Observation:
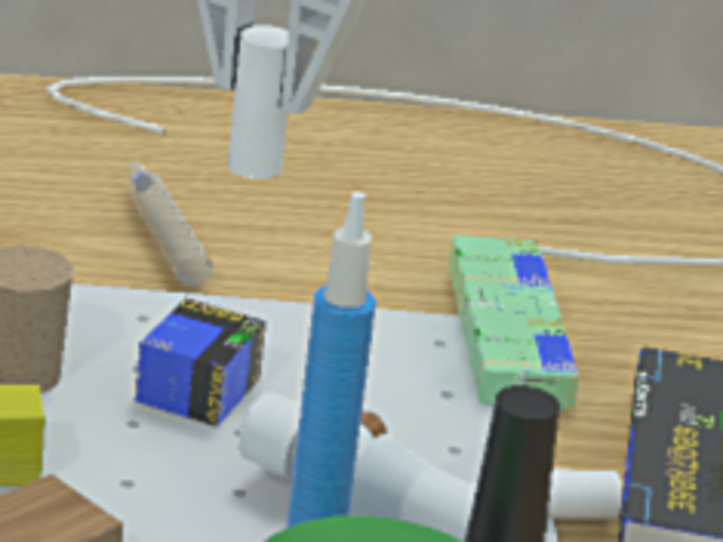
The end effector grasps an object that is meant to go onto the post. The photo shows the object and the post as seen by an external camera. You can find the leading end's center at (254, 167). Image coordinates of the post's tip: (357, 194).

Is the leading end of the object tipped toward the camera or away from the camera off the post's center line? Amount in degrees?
Toward, 1 degree
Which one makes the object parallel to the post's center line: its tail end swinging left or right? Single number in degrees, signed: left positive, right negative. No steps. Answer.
0
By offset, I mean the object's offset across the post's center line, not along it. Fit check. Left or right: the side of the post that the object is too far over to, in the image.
Left
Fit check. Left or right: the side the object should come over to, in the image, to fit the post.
Right
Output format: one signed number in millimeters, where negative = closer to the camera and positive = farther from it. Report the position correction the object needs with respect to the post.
-5.8
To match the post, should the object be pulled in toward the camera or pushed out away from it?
Pulled in
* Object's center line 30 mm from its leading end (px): (267, 48)
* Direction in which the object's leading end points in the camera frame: [-0.10, 0.91, 0.40]
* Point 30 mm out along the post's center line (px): (372, 75)
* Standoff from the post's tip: 0.12 cm
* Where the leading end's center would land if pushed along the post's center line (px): (253, 172)
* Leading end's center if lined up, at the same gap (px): (358, 190)
